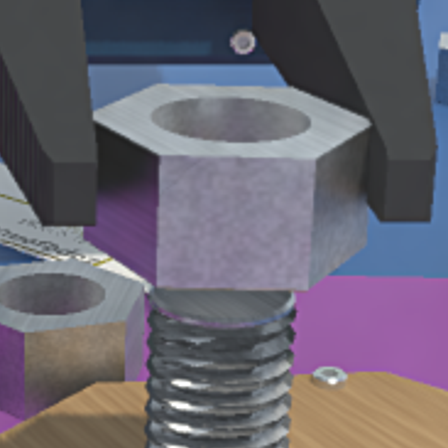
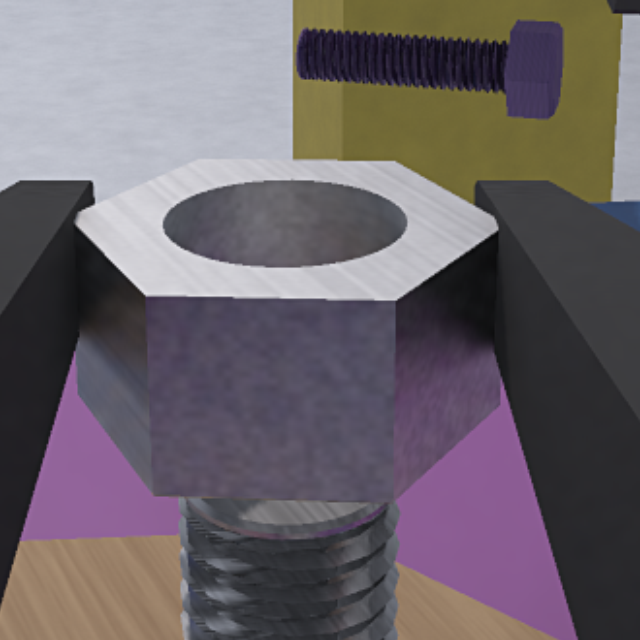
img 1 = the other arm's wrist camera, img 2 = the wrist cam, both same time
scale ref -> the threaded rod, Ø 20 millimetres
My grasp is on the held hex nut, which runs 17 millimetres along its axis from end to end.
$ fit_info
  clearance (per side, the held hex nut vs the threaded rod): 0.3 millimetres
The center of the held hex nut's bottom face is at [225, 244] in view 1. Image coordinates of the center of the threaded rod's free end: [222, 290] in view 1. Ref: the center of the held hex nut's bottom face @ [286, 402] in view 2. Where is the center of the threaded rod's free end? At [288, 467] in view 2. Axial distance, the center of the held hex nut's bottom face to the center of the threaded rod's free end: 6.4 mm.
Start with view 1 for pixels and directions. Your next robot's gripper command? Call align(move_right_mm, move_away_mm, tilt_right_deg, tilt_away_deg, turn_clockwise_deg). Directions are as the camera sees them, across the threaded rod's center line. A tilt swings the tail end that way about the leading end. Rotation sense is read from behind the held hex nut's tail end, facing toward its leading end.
align(-0.1, -0.1, 0, 0, 0)
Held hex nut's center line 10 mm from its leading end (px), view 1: [228, 171]
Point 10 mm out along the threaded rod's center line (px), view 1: [225, 218]
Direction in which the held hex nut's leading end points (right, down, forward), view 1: [-0.04, 0.95, 0.32]
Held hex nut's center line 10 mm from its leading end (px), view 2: [285, 297]
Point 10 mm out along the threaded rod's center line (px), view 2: [287, 365]
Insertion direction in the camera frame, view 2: [0.01, 0.96, 0.28]
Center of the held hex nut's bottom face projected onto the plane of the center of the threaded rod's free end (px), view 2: [287, 468]
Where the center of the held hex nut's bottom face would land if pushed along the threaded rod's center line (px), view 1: [223, 290]
